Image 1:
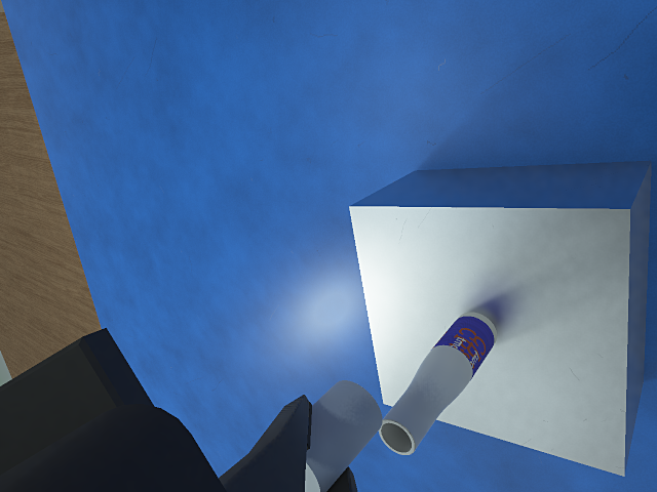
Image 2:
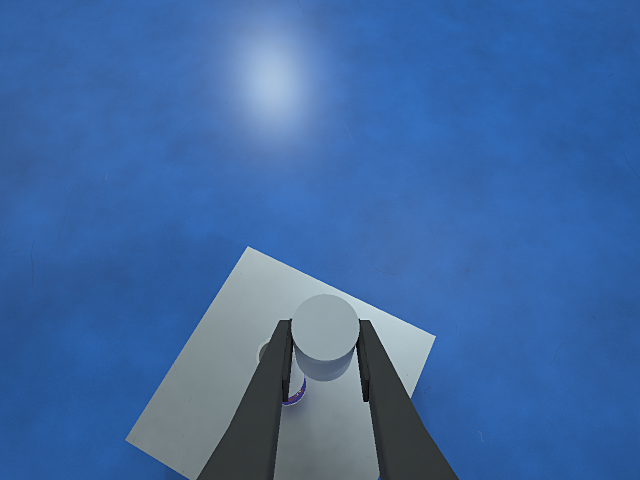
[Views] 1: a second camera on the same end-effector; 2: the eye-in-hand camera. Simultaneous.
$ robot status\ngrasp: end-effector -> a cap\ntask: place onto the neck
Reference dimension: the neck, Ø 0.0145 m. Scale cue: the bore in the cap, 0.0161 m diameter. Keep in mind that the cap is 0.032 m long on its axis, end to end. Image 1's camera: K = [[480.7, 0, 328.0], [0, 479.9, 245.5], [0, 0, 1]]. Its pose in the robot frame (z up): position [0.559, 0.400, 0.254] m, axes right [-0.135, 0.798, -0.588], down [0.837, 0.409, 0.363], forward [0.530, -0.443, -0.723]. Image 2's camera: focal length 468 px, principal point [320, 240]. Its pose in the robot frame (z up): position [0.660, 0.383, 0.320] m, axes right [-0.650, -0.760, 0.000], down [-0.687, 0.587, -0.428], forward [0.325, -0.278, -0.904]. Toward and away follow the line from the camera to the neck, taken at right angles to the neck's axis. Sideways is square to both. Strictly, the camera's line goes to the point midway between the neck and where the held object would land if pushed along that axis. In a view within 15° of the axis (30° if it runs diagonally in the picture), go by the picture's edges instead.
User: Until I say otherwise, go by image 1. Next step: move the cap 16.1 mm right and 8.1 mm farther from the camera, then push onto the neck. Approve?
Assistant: Yes. It's already straight, so go ahead.
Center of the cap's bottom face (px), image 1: [356, 406]
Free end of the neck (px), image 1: [396, 437]
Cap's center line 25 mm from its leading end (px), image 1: [308, 457]
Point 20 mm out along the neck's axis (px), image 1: [364, 479]
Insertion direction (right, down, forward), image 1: [0.59, -0.36, 0.72]
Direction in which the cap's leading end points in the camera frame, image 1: [0.61, -0.37, 0.70]
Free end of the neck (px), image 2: [274, 356]
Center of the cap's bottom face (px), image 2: [323, 352]
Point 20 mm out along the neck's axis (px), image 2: [269, 344]
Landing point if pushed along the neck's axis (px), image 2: [323, 356]
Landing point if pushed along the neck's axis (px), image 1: [369, 392]

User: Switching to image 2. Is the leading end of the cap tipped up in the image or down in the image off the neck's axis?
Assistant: Down

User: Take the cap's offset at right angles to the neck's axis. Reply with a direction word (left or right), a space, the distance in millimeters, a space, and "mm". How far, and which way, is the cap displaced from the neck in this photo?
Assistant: right 18.0 mm

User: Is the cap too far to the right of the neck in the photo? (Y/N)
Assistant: Y
